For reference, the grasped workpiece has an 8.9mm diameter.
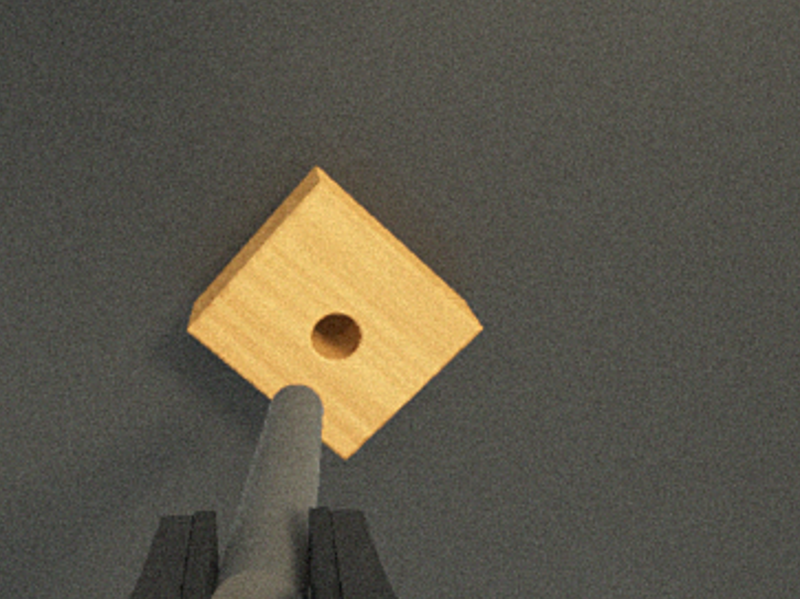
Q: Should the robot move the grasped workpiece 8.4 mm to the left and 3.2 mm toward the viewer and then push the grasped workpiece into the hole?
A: No. That move goes the wrong way. Swing the grasped workpiece's tail end 3 deg to the right and 9 deg away from the viewer, pivoting on its leading end. Move the grasped workpiece 8.4 mm to the right and 3.2 mm toward the viewer. Then push it straight in.
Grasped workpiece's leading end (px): x=296, y=409
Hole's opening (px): x=336, y=338
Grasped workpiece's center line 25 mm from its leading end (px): x=287, y=458
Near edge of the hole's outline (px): x=333, y=314
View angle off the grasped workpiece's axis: 16 deg
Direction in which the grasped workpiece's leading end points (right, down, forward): [0.11, -0.25, 0.96]
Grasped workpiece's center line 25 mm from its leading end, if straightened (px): x=300, y=482
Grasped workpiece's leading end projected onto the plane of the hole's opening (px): x=293, y=359
